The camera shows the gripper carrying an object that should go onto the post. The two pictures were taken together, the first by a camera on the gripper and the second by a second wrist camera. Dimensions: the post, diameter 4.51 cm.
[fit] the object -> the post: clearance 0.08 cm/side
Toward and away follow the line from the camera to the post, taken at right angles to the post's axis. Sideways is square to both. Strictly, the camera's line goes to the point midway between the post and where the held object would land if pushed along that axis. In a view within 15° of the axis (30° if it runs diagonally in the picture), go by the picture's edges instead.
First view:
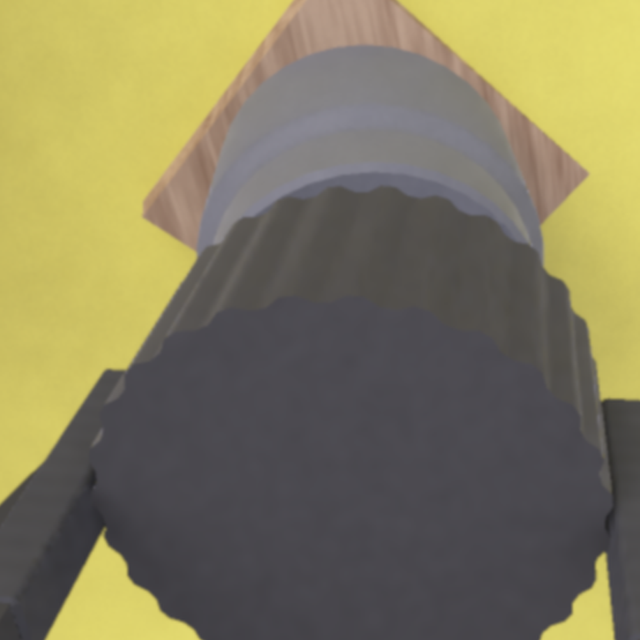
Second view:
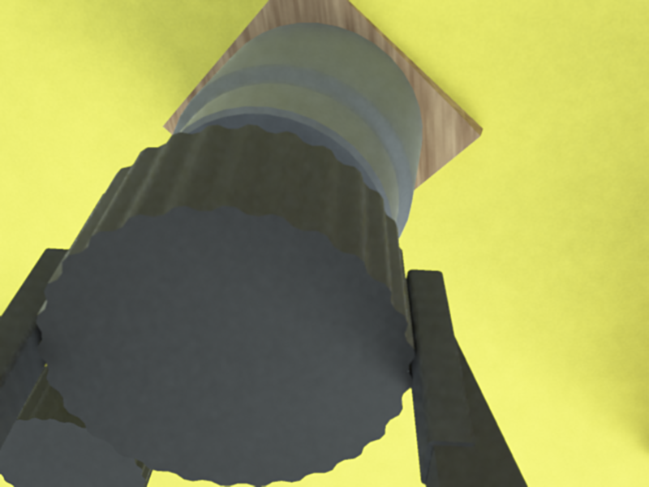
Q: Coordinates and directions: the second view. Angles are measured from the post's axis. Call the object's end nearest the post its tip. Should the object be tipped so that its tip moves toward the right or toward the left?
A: Its tip should move toward the right.
